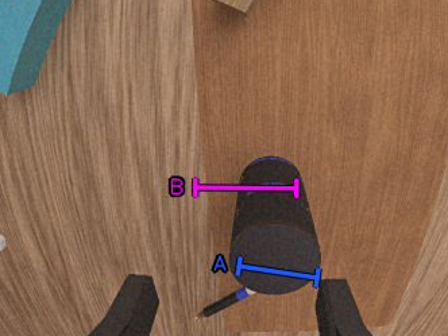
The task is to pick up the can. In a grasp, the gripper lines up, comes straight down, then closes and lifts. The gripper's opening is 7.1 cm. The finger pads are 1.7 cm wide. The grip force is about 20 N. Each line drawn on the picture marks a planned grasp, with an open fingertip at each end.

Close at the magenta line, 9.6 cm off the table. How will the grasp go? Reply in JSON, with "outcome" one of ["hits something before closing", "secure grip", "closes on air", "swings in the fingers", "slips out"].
{"outcome": "closes on air"}
